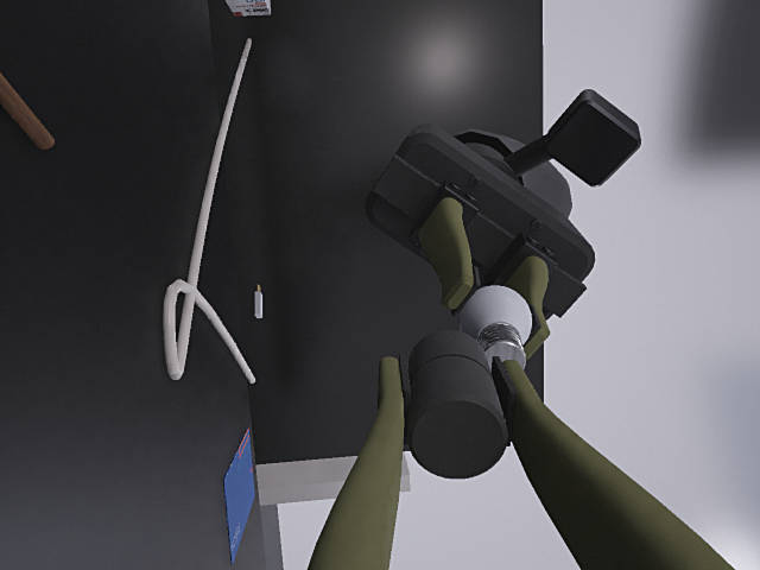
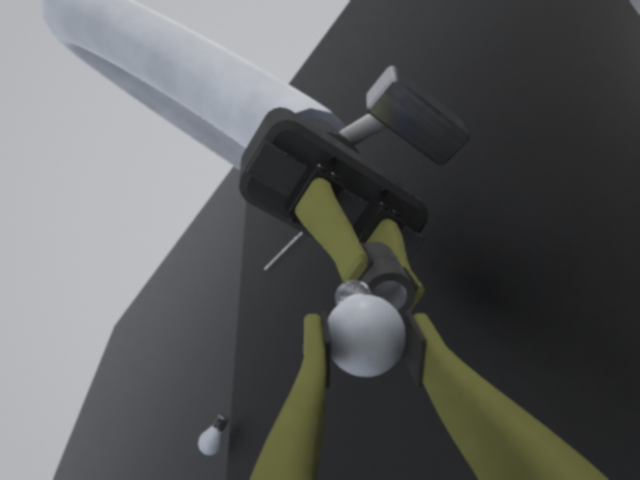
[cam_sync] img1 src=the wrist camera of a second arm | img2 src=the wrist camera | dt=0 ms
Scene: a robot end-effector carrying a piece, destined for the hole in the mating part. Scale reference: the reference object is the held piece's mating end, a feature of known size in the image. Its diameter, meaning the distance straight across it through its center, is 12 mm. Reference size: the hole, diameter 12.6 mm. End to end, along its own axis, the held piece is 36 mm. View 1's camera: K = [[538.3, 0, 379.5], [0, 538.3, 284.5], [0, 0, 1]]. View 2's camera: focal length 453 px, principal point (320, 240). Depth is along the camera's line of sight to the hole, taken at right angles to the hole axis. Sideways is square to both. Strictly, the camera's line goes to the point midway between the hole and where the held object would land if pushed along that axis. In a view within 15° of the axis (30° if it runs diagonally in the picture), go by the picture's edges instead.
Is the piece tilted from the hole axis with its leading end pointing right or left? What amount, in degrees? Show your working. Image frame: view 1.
Leading end at (502, 362)
30 mm back along its center line: (493, 314)
If it were straight, that would be at (487, 318)
The difference has a component of 7.1 px right
At about 3.3 px/mm, that's 7.1 / 3.3 = 2.2 mm
Its rear end leans asin(2.2 / 30) = 4° that way, so its leading end points left
=> Left, 4°
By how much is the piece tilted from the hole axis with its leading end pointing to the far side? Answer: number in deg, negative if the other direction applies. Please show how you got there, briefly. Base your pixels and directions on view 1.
Leading end at (502, 362)
30 mm back along its center line: (493, 314)
If it were straight, that would be at (487, 318)
The difference has a component of 2.5 px to the near side
At about 3.01 px/mm, that's 2.5 / 3.01 = 0.8 mm
Its rear end leans asin(0.8 / 30) = 2° that way, so its leading end points to the far side
=> 2
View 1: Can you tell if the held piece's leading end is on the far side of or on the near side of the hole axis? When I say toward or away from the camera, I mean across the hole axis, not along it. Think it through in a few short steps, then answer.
View 1: leading end at (502, 362), hole at (447, 366)
View 2: leading end at (353, 296), hole at (388, 297)
Let g be the gap along the axis, d the offset away from view 1's camera, and s the offset to the right in view 1
s ≈ 13.4 mm
In view 1 it looks -0.7 mm out along the axis: 0.45 g - 0.89 d + 0.1 s = -0.7
In view 2 it looks -4.8 mm out along the axis: 0.51 g + 0.21 d - 0.83 s = -4.8
Solving: g = 9.5 mm, d = 7.1 mm
=> Far side
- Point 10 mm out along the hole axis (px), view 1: (445, 348)
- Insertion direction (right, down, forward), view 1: [-0.06, 0.31, -0.95]
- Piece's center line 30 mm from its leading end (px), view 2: (367, 343)
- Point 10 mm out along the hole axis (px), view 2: (395, 311)
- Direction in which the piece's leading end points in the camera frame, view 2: [-0.05, -0.29, 0.96]
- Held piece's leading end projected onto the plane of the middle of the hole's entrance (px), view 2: (349, 283)
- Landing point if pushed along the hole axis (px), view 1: (509, 379)
